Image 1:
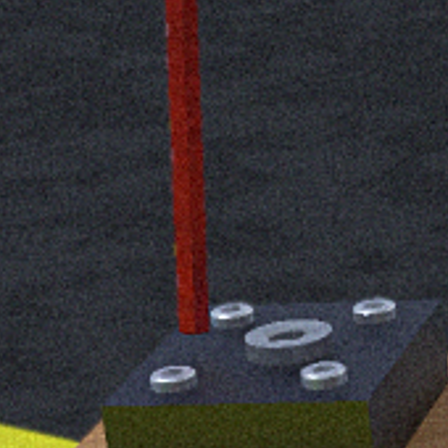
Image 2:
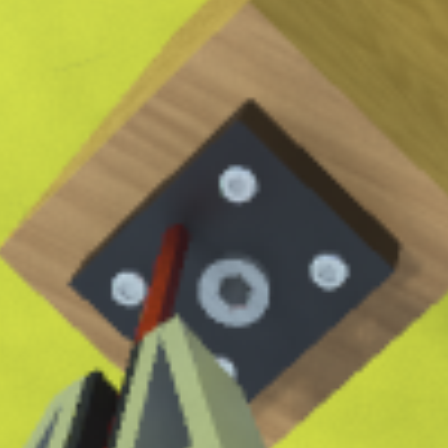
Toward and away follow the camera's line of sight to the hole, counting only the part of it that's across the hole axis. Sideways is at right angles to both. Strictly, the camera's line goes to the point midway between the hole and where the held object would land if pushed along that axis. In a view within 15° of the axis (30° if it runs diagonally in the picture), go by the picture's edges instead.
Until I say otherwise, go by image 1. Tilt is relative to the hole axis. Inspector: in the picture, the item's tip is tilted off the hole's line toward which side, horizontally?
Left
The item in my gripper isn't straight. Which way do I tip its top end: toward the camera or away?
Toward the camera.
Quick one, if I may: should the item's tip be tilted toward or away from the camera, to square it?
Away
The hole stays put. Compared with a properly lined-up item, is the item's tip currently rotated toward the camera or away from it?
The tip is rotated 2.8° toward the camera.
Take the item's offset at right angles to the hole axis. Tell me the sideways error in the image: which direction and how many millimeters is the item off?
Left, 8.9 mm
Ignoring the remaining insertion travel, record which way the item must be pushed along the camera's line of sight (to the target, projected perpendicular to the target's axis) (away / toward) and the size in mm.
Toward, 3.5 mm
